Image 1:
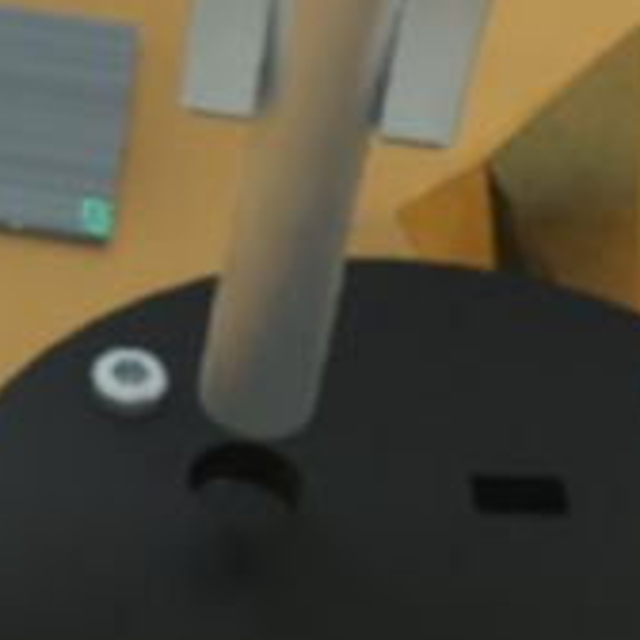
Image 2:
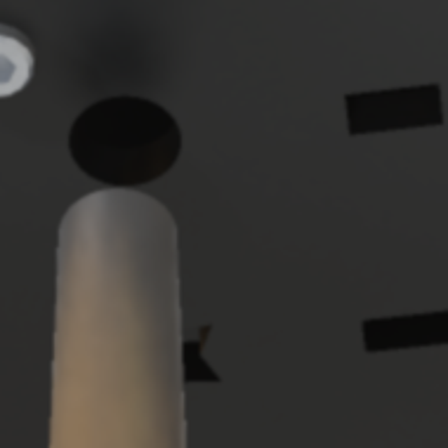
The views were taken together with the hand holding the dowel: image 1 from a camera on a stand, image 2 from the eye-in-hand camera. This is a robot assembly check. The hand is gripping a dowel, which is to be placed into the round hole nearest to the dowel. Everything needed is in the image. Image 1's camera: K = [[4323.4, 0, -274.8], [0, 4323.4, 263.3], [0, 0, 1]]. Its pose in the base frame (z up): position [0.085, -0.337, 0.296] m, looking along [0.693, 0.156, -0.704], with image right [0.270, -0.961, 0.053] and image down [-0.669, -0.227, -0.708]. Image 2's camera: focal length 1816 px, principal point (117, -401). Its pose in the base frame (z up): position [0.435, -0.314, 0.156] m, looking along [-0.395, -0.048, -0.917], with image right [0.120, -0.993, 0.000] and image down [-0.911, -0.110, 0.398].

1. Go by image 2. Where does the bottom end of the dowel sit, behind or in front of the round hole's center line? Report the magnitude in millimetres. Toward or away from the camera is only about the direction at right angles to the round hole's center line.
0.2 mm behind

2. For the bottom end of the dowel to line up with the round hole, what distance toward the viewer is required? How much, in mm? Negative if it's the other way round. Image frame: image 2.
0.2
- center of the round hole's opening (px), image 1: (245, 484)
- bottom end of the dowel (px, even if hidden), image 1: (254, 403)
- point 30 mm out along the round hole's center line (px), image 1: (298, 225)
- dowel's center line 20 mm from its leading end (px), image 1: (290, 228)
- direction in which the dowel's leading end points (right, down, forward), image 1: [-0.05, 0.71, 0.70]
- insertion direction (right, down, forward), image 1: [-0.05, 0.71, 0.70]
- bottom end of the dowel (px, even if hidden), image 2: (117, 226)
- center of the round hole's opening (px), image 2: (125, 141)
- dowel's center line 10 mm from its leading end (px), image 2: (117, 322)
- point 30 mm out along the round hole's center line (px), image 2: (126, 431)
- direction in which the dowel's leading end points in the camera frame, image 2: [0.00, -0.40, 0.92]
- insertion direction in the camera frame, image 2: [0.00, -0.40, 0.92]
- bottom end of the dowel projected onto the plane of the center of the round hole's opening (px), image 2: (117, 143)
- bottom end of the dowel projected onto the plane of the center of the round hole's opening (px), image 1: (238, 485)
